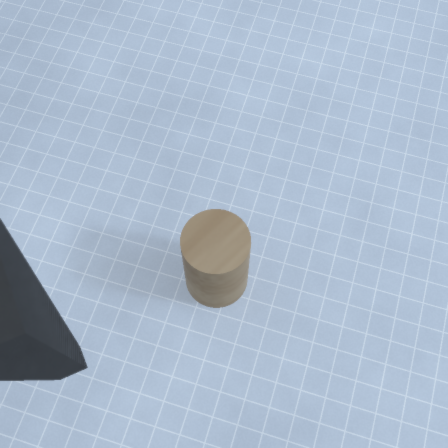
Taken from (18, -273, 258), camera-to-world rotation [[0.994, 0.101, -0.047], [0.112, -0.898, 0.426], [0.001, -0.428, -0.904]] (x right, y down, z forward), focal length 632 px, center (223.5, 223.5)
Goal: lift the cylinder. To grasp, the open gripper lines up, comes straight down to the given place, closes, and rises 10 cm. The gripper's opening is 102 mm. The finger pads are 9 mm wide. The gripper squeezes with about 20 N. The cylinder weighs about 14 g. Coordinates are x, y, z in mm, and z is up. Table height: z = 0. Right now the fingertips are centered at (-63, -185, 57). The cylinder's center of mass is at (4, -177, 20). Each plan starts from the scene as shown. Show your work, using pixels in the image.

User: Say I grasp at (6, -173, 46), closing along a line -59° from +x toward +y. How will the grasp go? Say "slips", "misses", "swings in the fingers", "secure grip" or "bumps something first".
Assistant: Open fingertips: (168, 120) and (282, 348)
Their height above the table: 46 mm
Way in: clear.
Between the pads: nothing. They close 5 mm short of it.
Answer: misses

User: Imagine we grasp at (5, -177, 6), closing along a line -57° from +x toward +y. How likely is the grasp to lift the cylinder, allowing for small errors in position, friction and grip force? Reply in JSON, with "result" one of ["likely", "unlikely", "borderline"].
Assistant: Open fingertips: (168, 180) and (275, 381)
Their height above the table: 6 mm
Way in: clear.
The fingers overlap it by 35 mm from their tips.
Width at the pads: 26 mm
Once gripped, the pads press on it head-on.
Weight: about 14 g
Center of mass: (216, 260), 1 mm horizontally from the middle of where it's gripped
The pads can hold that.
Answer: {"result": "likely"}

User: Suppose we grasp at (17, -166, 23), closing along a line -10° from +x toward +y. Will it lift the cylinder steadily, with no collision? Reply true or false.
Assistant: Open fingertips: (133, 204) and (374, 268)
Their height above the table: 23 mm
Way in: clear.
The fingers overlap it by 17 mm from their tips.
They only catch its edge, so the first finger pushes it aside.
Answer: false
